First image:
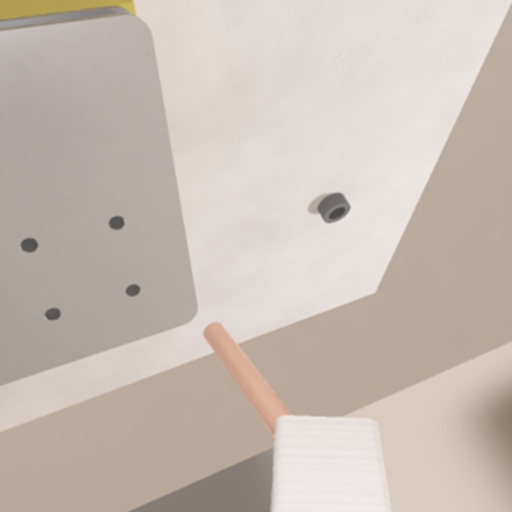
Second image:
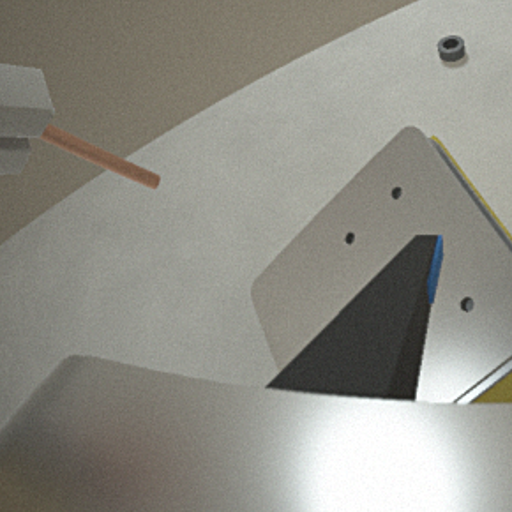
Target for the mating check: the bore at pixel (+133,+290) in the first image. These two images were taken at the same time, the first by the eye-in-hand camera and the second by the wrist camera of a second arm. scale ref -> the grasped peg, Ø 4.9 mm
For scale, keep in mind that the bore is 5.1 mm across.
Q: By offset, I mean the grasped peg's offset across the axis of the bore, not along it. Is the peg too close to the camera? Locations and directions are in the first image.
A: Yes.
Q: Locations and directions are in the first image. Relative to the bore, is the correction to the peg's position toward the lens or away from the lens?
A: Away from the lens
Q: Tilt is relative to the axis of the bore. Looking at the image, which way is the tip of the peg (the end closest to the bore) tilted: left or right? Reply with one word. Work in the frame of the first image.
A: left
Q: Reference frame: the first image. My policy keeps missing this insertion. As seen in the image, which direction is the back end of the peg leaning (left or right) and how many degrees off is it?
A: Right, 2 degrees
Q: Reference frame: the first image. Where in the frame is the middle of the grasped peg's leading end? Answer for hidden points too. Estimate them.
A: (213, 330)
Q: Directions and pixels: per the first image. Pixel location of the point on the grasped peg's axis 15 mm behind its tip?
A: (241, 369)
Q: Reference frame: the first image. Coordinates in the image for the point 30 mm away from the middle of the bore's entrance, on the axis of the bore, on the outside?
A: (157, 338)
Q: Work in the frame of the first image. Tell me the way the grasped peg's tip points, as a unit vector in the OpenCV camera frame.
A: [-0.50, -0.47, 0.73]
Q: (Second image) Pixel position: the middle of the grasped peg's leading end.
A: (157, 182)
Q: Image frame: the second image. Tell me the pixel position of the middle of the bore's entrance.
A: (396, 192)
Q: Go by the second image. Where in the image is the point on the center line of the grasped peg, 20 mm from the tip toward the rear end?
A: (102, 158)
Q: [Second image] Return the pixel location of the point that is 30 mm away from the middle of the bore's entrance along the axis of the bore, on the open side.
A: (345, 166)
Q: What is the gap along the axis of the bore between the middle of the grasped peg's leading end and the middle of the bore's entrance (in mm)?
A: 81.7
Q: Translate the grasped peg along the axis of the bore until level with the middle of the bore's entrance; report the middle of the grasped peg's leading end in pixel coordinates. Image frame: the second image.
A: (328, 247)
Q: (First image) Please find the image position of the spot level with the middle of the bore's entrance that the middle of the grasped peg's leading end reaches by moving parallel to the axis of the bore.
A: (123, 190)
